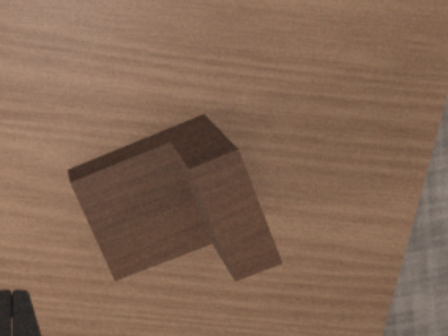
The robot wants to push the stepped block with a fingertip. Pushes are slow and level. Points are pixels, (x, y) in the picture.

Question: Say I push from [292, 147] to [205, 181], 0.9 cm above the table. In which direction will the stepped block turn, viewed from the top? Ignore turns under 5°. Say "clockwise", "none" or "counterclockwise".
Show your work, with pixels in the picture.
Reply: In the picture, it goes mostly left.
The center of mass is at [182, 198]. Projected to the push's height, it's at [178, 191].
The push's line passes through the center of mass.
Pushing left, through the center of mass, slides it with almost no turn.
Answer: none
